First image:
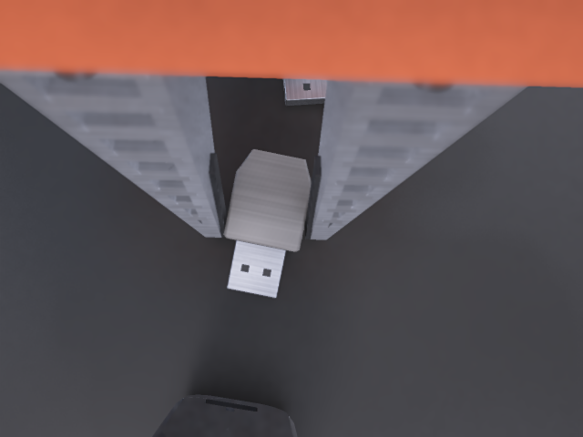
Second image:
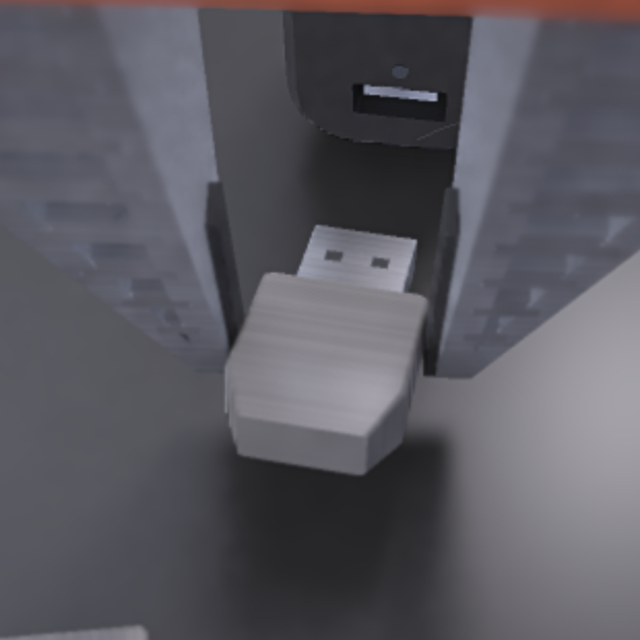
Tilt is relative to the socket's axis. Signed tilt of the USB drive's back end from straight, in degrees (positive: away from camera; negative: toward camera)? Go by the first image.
-10°
